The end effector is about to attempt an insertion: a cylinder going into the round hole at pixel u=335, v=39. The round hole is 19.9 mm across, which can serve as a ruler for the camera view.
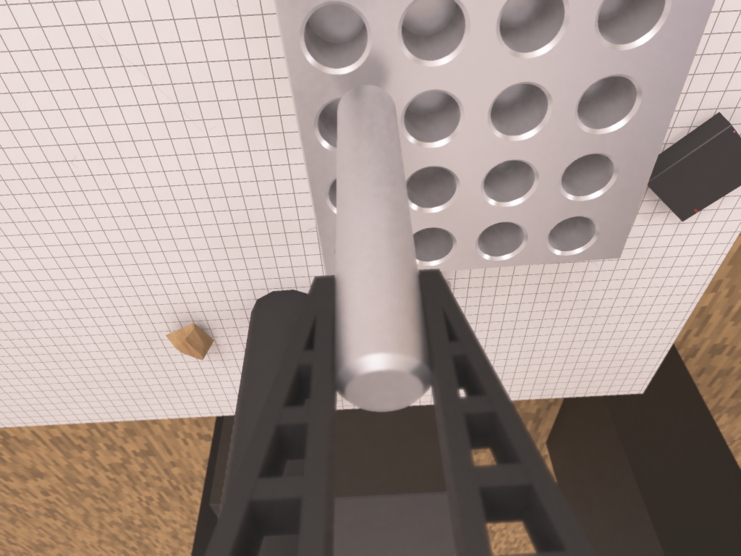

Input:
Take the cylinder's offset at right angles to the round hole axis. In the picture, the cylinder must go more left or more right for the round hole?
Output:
More left
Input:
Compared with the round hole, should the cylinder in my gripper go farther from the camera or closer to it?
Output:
It should go closer to the camera.
